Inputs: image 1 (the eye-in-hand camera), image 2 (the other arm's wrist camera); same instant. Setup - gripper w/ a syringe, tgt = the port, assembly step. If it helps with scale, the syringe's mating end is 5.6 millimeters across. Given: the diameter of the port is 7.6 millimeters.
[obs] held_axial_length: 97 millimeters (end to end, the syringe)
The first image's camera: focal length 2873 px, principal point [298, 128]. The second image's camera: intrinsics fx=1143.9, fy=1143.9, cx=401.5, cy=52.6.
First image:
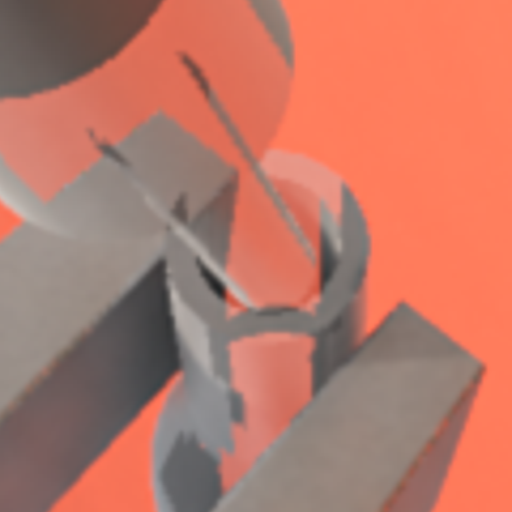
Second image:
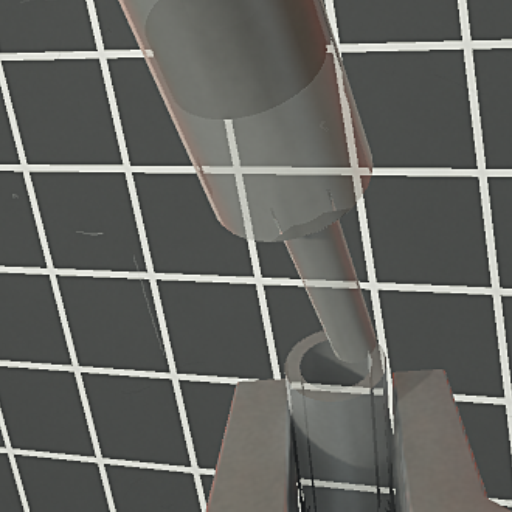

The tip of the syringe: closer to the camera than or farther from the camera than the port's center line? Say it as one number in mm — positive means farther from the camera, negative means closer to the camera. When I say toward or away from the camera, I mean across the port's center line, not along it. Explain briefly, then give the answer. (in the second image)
The second image: tip at [355, 344], port at [335, 363]
The first image: tip at [272, 269], port at [267, 244]
Let g be the gap along the axis, d the offset away from the second image's camera, and s the offset to the right in the second image
s ≈ 2.2 mm
In the second image it looks 1.7 mm out along the axis: 0.73 g + 0.69 d - 0.01 s = 1.7
In the first image it looks 0.2 mm across the axis (right is positive): 0.67 d + 0.75 s = 0.2
Solving: g = 4.4 mm, d = -2.2 mm
Answer: -2.2

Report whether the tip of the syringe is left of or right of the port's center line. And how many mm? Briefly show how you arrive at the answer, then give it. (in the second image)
Tip at [355, 344], port at [335, 363]
Gap along the axis ≈ 4.4 mm
Pushed straight in, it lands at [357, 376]
Its miss has a component of 20.7 px right
Scale that way ≈ 9.59 px/mm
Offset = 20.7 / 9.59 = 2.2 mm
Answer: Right, 2.2 mm

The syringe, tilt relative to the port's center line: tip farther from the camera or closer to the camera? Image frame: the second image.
Farther
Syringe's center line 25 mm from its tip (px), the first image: [119, 69]
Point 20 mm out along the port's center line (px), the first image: [258, 88]
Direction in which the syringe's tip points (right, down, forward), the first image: [0.25, 0.38, 0.89]
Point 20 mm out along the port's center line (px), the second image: [322, 209]
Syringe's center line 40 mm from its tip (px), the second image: [239, 40]
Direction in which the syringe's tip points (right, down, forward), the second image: [0.21, 0.77, 0.60]
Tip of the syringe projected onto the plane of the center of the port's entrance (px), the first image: [274, 299]

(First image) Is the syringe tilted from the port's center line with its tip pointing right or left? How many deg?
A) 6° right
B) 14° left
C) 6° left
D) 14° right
D

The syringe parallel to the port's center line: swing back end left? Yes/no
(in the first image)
No
